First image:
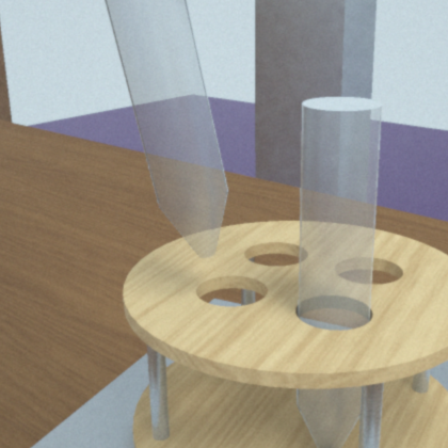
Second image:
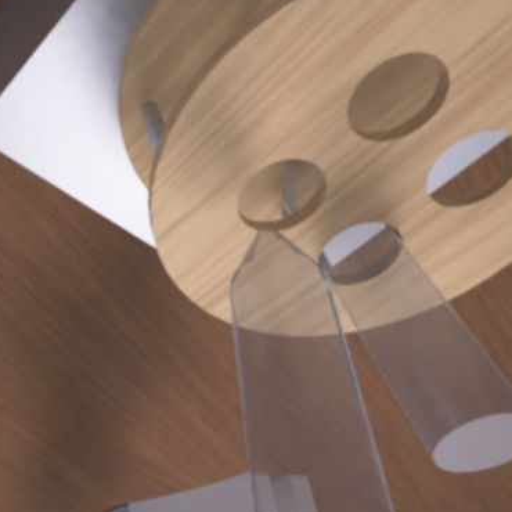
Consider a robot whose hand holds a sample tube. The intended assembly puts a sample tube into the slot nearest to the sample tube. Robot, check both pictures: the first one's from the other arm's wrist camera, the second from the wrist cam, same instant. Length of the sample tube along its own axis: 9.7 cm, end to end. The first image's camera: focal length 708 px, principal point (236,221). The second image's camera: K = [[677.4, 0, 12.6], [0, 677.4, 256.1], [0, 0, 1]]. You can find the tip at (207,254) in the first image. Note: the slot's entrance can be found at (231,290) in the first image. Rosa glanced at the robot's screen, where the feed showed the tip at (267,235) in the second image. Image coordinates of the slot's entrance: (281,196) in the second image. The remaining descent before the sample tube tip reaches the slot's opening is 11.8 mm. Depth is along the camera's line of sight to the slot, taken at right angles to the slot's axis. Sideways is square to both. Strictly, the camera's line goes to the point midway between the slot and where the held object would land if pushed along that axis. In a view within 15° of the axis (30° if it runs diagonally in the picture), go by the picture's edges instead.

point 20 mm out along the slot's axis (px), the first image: (230,221)
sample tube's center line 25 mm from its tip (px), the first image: (185,166)
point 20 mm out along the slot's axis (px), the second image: (315,254)
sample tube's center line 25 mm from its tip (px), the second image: (284,321)
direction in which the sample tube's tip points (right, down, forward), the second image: [0.16, -0.65, 0.74]
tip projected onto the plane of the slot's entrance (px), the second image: (250,203)
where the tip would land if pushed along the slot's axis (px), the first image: (208,294)

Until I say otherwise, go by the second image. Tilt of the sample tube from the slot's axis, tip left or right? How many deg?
right, 10°

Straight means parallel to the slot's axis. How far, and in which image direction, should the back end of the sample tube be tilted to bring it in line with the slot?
10° to the right

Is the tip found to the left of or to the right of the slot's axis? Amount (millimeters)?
left, 6 mm

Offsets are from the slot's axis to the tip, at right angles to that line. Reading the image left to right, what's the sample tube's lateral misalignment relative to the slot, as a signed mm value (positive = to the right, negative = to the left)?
-6 mm

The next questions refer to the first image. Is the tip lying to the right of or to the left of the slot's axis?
left

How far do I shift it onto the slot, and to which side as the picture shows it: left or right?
6 mm to the right
